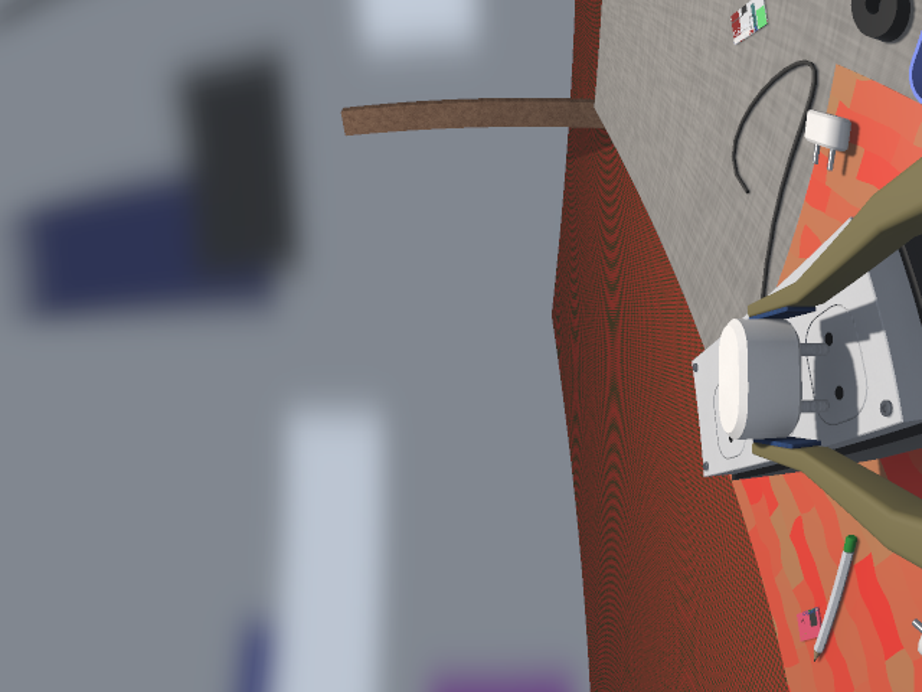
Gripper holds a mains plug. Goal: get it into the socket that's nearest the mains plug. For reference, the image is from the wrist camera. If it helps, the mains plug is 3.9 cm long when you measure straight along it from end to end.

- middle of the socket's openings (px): (834, 365)
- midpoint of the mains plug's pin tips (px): (827, 377)
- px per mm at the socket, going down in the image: 3.0
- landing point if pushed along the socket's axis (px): (831, 377)
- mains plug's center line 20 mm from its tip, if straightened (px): (782, 380)
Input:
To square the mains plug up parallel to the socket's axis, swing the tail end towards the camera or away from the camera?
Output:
towards
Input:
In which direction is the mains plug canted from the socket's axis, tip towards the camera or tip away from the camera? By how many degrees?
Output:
7° towards
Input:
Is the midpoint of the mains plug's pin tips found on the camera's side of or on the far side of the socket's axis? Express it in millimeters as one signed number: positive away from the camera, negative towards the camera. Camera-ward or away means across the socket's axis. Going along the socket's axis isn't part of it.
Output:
2.2
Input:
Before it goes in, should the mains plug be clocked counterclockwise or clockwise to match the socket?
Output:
counterclockwise
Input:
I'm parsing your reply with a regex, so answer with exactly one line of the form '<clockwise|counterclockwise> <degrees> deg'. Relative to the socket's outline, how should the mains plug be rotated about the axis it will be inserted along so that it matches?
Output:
counterclockwise 14 deg
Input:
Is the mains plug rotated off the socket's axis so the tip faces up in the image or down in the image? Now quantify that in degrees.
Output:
2° down
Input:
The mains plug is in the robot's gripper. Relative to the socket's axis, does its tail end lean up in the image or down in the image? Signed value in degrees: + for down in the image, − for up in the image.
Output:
-2
